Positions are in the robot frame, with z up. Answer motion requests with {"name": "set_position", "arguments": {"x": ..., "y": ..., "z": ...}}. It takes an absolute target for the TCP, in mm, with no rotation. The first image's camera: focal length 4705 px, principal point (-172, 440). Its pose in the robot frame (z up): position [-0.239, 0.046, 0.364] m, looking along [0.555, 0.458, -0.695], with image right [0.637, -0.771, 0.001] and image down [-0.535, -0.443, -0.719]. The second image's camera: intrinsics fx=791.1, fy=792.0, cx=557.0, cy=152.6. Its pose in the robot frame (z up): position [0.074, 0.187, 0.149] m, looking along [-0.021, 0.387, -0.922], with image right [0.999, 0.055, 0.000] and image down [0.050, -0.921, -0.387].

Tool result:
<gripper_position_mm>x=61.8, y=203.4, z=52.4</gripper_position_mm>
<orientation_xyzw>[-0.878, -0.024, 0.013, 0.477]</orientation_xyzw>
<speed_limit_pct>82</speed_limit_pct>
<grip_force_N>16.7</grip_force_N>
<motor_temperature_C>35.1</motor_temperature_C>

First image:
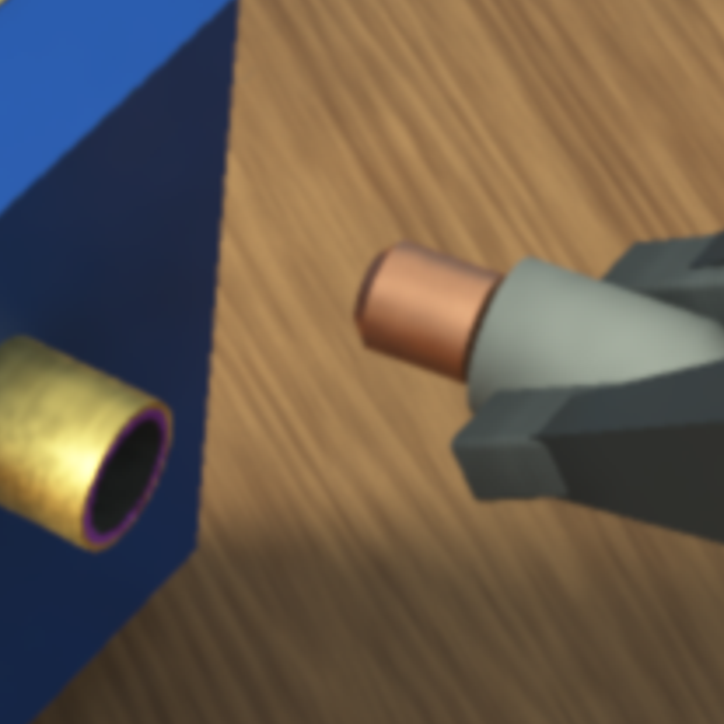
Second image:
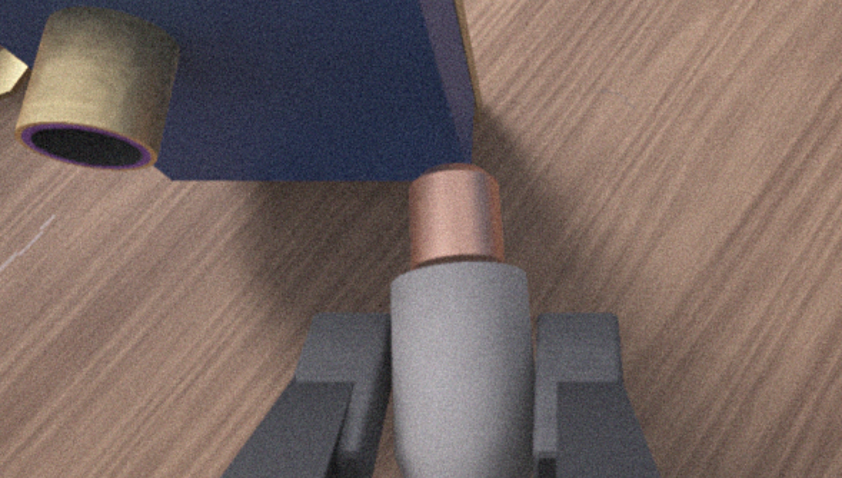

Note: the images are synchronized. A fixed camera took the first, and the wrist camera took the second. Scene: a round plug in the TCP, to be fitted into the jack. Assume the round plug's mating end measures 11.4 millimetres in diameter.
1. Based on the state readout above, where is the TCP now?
x=61.8, y=203.4, z=52.4

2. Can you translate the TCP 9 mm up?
{"name": "set_position", "arguments": {"x": 61.8, "y": 203.4, "z": 61.4}}

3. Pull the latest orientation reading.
[-0.878, -0.024, 0.013, 0.477]

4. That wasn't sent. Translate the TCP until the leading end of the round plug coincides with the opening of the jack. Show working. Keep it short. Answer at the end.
Now at x=61.8, y=203.4, z=52.4
Move by x=-42.8, y=-1.8, z=7.7
x: 61.8 - 42.8 = 19.0
y: 203.4 - 1.8 = 201.6
z: 52.4 + 7.7 = 60.1
Answer: {"name": "set_position", "arguments": {"x": 19.0, "y": 201.6, "z": 60.1}}
